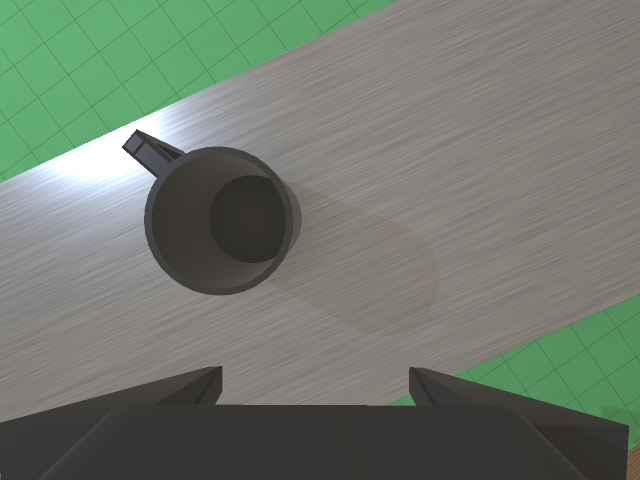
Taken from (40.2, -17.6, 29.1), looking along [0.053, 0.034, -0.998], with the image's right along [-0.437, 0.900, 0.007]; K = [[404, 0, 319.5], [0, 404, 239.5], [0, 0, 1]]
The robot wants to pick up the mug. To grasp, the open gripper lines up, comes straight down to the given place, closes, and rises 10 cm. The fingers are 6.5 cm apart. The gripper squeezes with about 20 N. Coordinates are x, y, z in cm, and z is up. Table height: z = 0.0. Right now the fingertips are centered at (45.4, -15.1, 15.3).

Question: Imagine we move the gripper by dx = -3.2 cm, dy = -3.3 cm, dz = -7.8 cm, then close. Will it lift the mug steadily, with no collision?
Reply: Yes.

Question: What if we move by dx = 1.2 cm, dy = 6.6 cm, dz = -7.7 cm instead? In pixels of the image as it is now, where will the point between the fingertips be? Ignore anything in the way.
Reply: (416, 391)

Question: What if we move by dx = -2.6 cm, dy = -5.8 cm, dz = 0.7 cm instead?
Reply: (190, 239)

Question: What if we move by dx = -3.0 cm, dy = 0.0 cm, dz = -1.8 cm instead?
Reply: (349, 292)

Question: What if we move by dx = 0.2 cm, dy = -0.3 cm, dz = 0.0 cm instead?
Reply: (305, 378)
